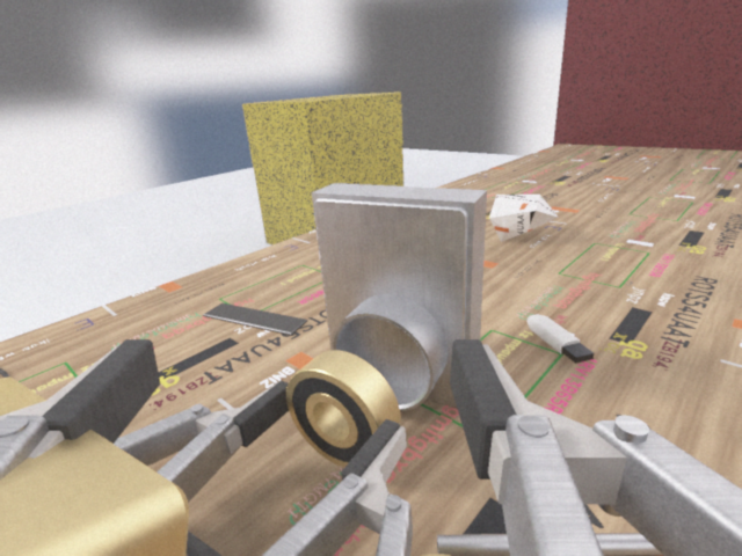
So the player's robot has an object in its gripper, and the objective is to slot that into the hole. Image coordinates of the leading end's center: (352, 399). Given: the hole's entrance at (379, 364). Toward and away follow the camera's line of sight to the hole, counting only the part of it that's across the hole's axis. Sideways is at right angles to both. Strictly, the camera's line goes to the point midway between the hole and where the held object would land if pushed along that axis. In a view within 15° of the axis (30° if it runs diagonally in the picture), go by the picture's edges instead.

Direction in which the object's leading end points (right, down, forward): [0.53, -0.37, 0.76]
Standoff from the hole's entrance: 25 mm
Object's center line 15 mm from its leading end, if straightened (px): (333, 422)
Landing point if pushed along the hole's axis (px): (377, 366)
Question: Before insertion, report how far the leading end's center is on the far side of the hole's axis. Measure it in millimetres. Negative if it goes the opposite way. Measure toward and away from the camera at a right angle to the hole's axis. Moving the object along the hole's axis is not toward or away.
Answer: 2
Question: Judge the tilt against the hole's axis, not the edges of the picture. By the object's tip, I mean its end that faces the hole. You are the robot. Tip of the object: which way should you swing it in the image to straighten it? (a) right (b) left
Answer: b
